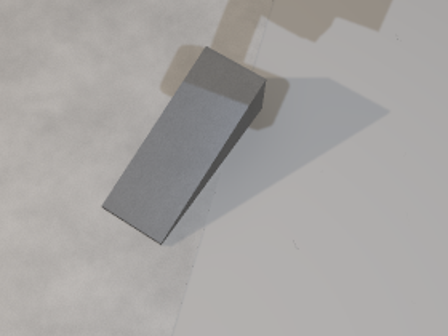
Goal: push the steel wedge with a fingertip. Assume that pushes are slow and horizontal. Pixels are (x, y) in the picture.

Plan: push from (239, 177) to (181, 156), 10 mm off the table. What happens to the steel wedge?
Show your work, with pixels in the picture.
In the picture, it goes mostly left.
The center of mass is at (198, 128).
The push's line passes below the center of mass.
Pushing left, below the center of mass, turns it clockwise.
Answer: It slides, and turns clockwise by about 30° (seen from above).
